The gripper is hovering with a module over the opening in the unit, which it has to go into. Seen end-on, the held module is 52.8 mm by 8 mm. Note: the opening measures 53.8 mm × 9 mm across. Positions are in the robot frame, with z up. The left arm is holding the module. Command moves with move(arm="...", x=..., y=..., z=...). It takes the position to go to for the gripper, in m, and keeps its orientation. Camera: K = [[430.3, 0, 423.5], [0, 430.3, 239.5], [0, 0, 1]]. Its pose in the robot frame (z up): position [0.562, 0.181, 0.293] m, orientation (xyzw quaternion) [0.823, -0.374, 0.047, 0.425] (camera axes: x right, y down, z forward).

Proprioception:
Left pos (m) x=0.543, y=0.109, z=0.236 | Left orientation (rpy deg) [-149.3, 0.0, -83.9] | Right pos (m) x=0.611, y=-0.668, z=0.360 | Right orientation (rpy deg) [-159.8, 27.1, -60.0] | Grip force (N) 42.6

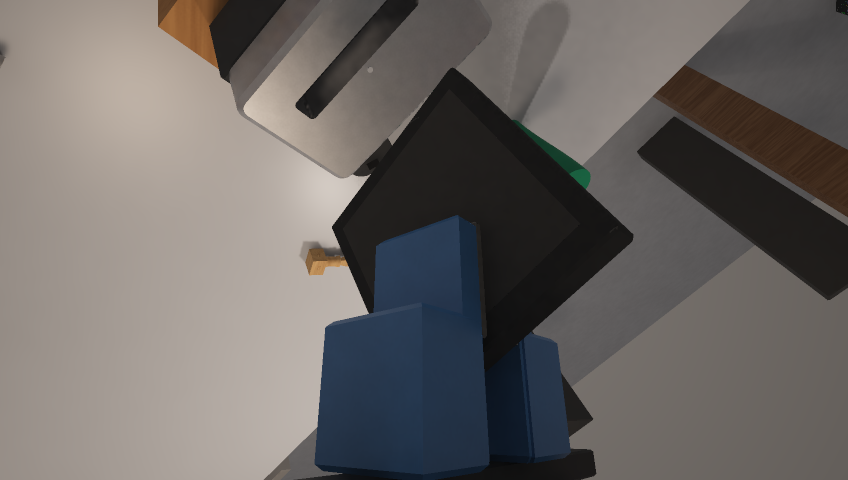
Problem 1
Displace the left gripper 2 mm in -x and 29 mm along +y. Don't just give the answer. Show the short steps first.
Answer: Now at x=0.543, y=0.109, z=0.236
Move by x=-0.002, y=0.029, z=0.000
x: 0.543 - 0.002 = 0.541
y: 0.109 + 0.029 = 0.138
z: 0.236 + 0.000 = 0.236
Final answer: move(arm="left", x=0.541, y=0.138, z=0.236)
